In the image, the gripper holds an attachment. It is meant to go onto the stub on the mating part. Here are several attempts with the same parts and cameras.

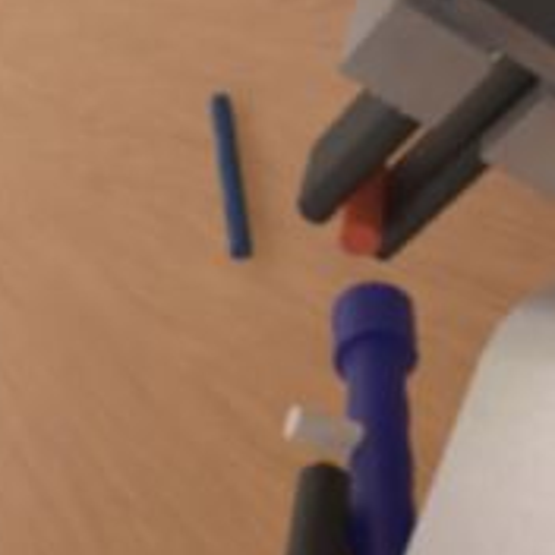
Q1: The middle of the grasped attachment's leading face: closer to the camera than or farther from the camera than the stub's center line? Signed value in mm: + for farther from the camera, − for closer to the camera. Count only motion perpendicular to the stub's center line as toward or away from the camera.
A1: -3
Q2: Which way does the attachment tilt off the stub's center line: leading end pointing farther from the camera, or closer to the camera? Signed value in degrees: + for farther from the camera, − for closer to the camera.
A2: -3
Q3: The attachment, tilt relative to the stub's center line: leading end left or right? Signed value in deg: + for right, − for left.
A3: -7
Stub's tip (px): [358, 241]
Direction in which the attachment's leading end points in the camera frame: [-0.06, -0.65, 0.76]

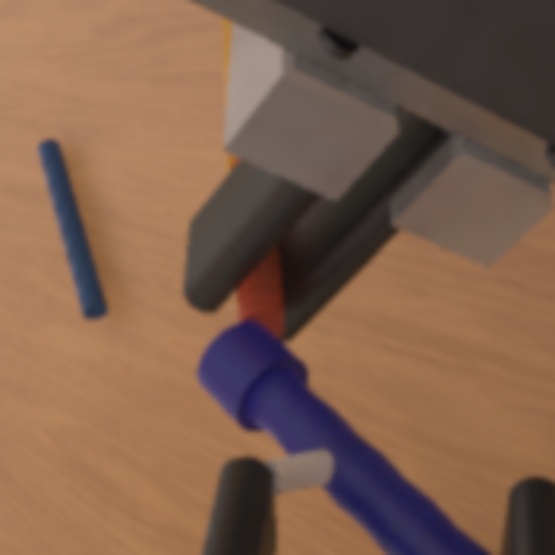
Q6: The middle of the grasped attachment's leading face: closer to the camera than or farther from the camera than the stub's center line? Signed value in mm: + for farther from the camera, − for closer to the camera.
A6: 1
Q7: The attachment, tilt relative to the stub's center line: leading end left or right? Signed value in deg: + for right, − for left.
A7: -33
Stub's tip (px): [261, 328]
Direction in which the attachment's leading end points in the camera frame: [-0.66, -0.48, 0.58]

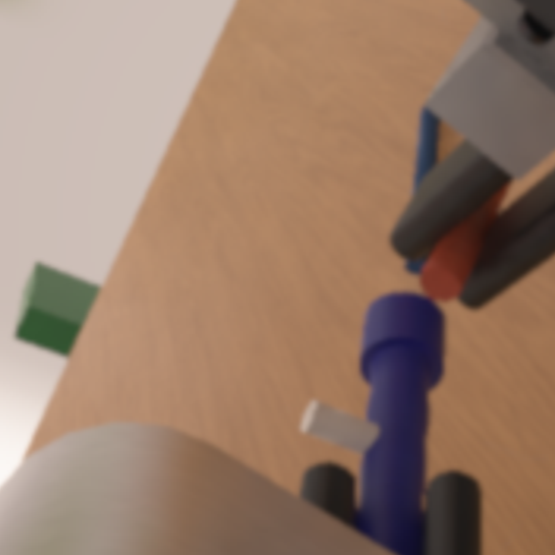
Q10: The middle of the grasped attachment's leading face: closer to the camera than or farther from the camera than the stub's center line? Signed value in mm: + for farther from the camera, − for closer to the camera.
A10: 1
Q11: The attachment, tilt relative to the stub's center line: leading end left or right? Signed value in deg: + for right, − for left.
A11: -15
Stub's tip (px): [439, 285]
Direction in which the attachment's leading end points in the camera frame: [0.05, -0.60, 0.79]

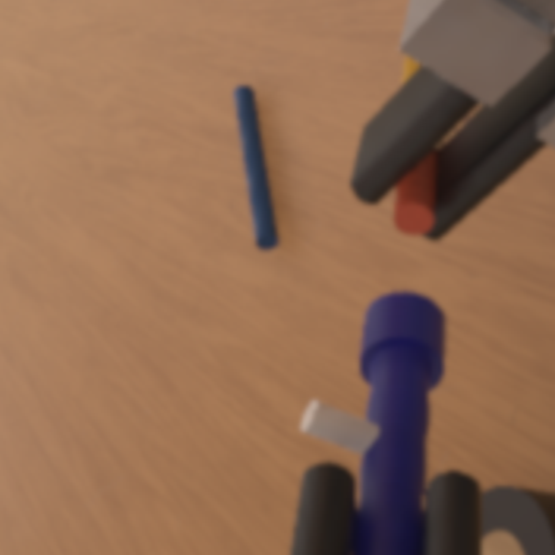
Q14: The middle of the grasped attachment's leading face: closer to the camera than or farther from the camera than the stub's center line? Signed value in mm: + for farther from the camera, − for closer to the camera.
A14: 0
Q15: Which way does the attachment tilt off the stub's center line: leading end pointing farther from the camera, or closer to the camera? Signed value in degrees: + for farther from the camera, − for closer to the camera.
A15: 0
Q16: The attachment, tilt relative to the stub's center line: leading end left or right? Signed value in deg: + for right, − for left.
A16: 0
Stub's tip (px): [413, 219]
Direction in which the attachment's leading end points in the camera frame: [0.05, -0.60, 0.79]

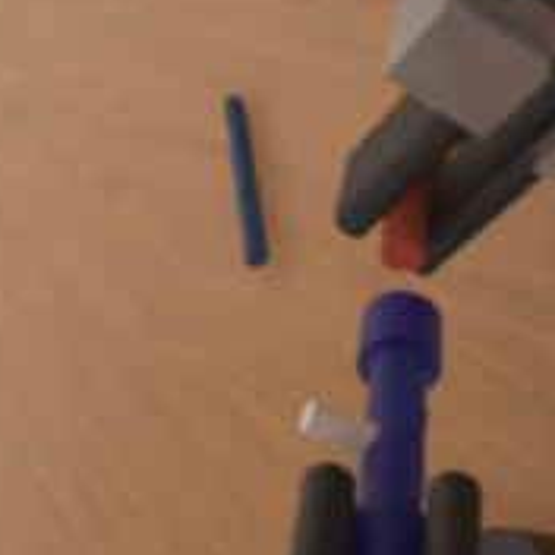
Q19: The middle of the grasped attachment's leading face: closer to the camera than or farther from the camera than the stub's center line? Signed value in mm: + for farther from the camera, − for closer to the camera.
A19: 3
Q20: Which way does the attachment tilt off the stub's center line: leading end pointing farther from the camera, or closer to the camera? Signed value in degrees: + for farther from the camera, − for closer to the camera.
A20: 0
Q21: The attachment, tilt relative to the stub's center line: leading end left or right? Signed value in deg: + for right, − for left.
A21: -1
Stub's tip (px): [400, 256]
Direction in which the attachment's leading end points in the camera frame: [0.04, -0.61, 0.79]
